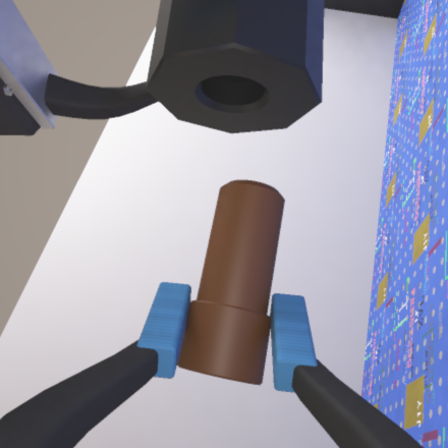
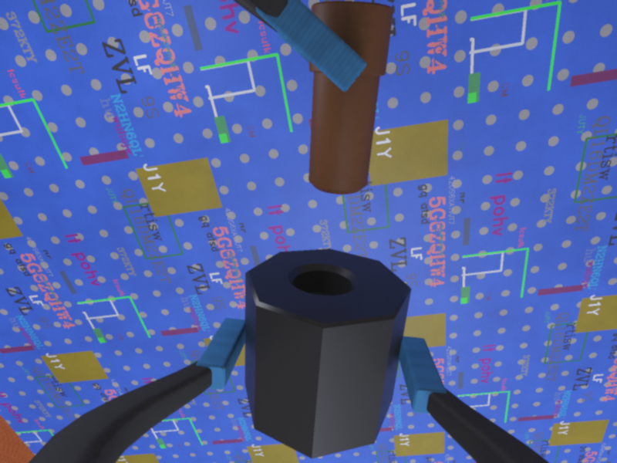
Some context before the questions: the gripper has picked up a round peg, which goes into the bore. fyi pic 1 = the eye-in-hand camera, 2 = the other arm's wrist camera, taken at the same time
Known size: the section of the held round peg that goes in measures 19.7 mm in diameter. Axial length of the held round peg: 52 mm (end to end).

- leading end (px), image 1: (253, 189)
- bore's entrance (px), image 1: (232, 95)
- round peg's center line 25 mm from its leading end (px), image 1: (237, 272)
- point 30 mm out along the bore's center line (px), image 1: (223, 184)
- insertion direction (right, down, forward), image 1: [0.10, -0.93, 0.36]
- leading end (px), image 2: (337, 186)
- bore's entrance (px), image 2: (323, 278)
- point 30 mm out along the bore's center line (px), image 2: (330, 191)
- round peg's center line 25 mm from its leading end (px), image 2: (343, 108)
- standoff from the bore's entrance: 30 mm
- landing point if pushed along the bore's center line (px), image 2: (330, 267)
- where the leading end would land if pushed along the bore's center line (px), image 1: (259, 101)
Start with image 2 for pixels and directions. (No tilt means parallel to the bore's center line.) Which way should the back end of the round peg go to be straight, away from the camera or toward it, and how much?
Away from the camera, 6 degrees.
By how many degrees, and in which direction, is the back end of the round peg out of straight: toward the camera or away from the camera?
6°, toward the camera
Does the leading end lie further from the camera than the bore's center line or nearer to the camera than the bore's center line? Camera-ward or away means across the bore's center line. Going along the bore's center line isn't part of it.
further
